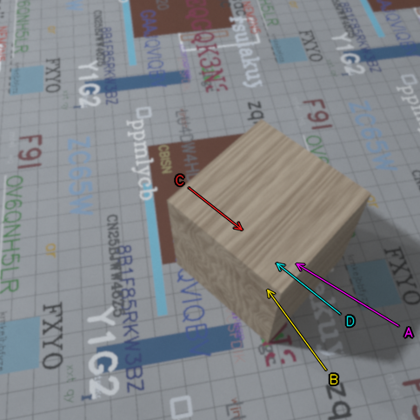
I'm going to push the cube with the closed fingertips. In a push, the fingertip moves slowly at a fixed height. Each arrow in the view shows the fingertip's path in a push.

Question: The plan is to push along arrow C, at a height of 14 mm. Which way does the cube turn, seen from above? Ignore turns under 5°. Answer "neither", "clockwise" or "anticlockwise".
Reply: neither
